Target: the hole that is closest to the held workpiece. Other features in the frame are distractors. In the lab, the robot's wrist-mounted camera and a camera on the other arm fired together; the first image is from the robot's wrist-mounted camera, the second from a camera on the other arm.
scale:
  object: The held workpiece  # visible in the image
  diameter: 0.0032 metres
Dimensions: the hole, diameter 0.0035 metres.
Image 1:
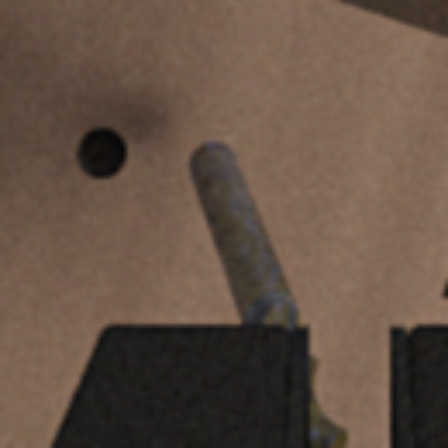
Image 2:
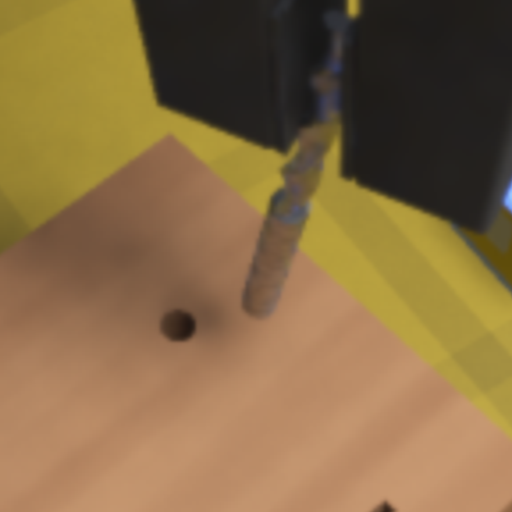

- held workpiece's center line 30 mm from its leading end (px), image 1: (292, 375)
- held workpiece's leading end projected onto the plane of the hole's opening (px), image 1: (210, 137)
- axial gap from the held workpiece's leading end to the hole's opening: 8.7 mm
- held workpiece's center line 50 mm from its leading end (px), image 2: (341, 45)
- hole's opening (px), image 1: (102, 153)
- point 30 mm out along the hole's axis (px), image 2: (189, 135)
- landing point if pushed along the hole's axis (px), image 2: (252, 351)

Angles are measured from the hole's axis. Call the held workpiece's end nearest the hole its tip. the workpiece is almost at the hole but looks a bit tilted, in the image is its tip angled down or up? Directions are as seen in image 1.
its tip is angled up.

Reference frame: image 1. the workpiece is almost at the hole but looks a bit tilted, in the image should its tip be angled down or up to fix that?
its tip should be angled down.

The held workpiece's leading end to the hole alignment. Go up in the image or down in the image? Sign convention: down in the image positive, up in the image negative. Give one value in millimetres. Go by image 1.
1.0
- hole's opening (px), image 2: (177, 325)
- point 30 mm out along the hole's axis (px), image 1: (86, 260)
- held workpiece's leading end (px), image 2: (258, 303)
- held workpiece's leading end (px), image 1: (212, 163)
